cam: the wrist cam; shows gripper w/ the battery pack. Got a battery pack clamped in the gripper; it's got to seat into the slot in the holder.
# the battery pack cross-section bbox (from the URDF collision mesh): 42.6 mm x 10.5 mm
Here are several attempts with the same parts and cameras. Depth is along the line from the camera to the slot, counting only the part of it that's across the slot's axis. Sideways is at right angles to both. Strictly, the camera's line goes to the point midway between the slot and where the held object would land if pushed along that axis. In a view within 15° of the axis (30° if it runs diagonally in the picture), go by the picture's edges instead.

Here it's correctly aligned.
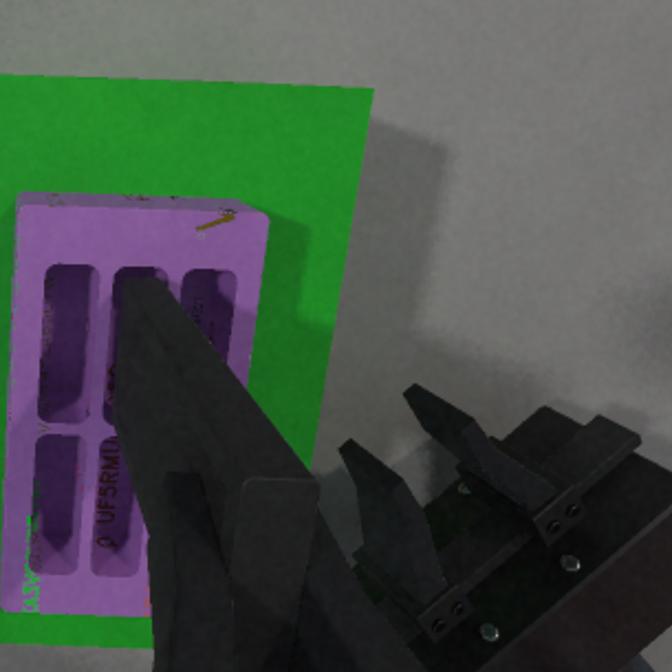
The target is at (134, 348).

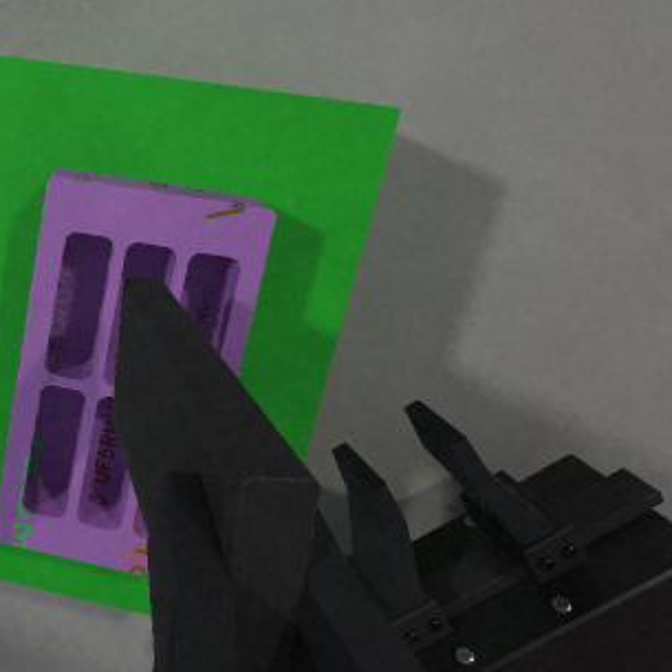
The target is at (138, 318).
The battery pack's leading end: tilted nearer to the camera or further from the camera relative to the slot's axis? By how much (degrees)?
Nearer, 2°
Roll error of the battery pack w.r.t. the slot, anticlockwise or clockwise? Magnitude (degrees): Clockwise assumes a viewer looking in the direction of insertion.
Anticlockwise, 6°

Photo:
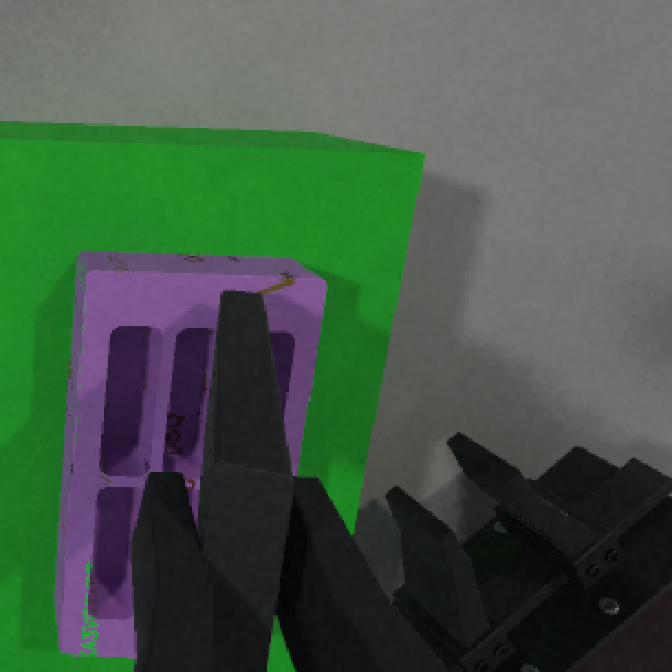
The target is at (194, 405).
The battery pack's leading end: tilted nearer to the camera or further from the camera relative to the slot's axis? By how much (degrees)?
Further, 13°
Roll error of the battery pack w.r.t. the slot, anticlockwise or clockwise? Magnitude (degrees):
0°

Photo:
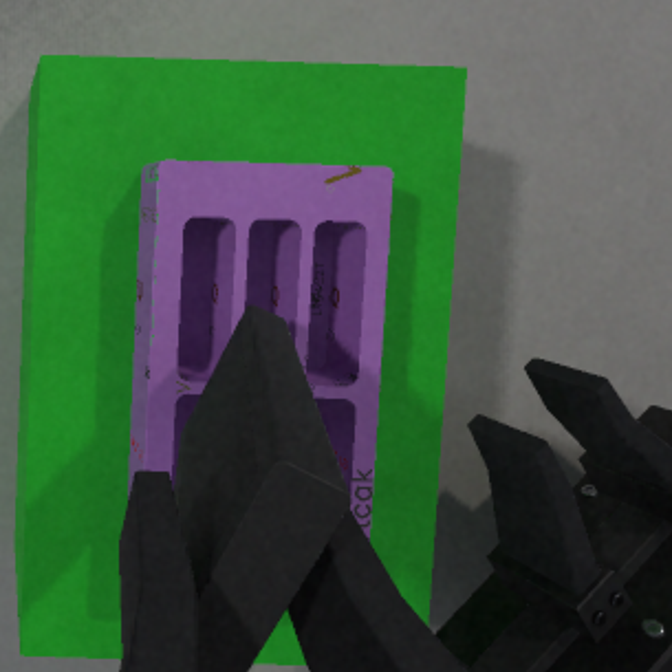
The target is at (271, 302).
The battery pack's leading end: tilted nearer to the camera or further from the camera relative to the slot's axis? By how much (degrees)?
Further, 14°
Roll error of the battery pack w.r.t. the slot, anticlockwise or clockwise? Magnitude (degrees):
Clockwise, 21°

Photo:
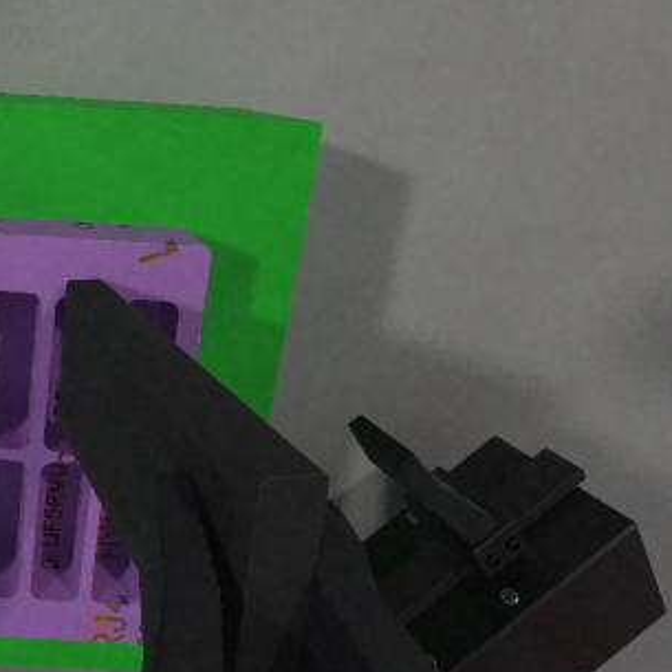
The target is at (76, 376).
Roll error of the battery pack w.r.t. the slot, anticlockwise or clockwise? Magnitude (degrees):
Anticlockwise, 2°

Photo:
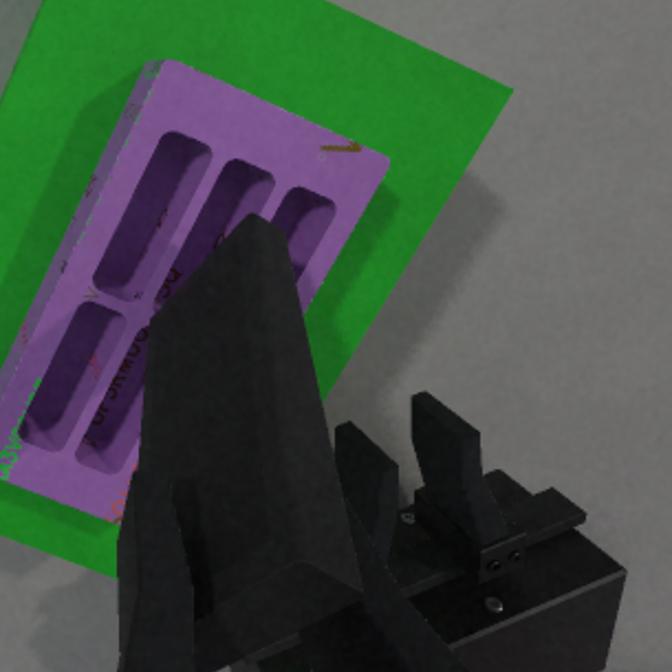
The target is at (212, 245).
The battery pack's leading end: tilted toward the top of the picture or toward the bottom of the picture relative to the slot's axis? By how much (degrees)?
Up, 18°
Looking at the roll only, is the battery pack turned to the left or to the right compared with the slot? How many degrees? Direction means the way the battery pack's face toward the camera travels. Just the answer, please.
Right, 6°
